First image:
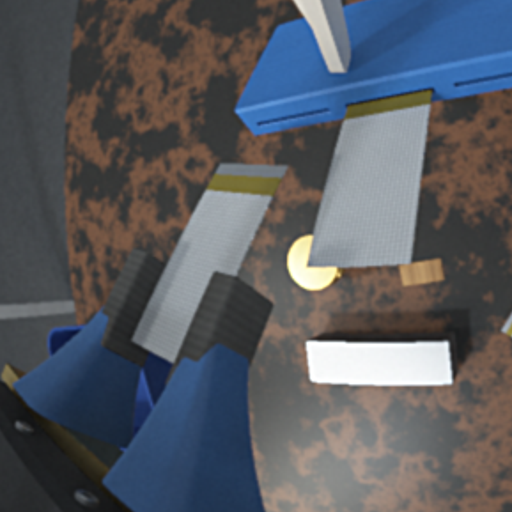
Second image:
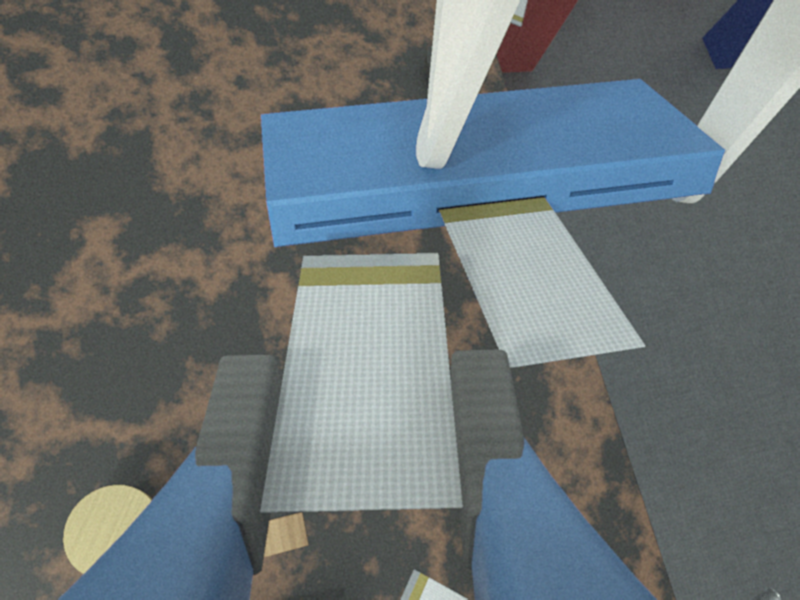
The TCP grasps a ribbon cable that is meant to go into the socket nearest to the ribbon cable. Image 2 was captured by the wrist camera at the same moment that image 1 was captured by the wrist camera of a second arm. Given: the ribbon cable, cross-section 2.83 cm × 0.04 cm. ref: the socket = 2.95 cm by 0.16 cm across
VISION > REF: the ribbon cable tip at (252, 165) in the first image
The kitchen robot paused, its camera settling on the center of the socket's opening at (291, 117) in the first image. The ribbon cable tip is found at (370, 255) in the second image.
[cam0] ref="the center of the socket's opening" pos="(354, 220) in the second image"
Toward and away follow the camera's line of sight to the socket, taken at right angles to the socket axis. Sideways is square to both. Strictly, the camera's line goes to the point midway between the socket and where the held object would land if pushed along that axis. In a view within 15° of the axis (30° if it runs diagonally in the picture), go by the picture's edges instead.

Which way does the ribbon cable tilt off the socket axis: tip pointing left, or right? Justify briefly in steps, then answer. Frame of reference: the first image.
Tip at (252, 165)
50 mm back along its center line: (174, 322)
If it were straight, that would be at (197, 328)
The difference has a component of 24.9 px left
At about 4.03 px/mm, that's 24.9 / 4.03 = 6.2 mm
Its rear end leans asin(6.2 / 50) = 7° that way, so its tip points right
=> right

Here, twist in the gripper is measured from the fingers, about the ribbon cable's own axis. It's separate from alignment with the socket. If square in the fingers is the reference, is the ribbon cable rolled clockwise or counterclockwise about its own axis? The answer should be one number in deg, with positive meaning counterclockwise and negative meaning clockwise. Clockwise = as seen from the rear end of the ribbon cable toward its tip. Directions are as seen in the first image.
0

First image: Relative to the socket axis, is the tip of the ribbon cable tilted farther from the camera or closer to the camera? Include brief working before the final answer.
If it were straight, the ribbon cable would be seen about 58° from end-on
It's seen about 66° from end-on
Its rear end leans 66 - 58 = 8° farther from the camera, so its tip points closer to the camera
=> closer

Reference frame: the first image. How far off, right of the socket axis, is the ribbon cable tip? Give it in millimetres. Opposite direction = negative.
-6.3

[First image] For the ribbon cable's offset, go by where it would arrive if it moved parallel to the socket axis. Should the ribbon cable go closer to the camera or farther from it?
Farther

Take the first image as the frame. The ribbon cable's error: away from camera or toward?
Toward the camera.

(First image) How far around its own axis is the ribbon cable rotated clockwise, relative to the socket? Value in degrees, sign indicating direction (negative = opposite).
0

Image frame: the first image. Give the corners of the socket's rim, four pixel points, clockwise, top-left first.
(256, 123), (327, 108), (330, 112), (259, 126)

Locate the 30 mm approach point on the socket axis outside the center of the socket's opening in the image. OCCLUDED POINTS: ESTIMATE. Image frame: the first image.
(265, 191)

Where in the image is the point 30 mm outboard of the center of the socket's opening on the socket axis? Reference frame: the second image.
(373, 297)

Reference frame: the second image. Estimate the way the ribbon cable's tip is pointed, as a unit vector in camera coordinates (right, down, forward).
[-0.02, -0.64, 0.77]

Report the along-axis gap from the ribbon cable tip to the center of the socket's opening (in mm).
27.0

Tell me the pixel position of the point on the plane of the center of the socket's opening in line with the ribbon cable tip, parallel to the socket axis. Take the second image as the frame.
(353, 189)

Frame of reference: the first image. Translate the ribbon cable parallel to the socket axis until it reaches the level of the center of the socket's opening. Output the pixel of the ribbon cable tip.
(279, 99)

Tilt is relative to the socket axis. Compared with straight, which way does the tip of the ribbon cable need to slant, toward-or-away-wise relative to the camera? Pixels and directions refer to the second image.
Toward the camera

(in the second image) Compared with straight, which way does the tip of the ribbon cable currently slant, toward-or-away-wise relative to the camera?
Away from the camera
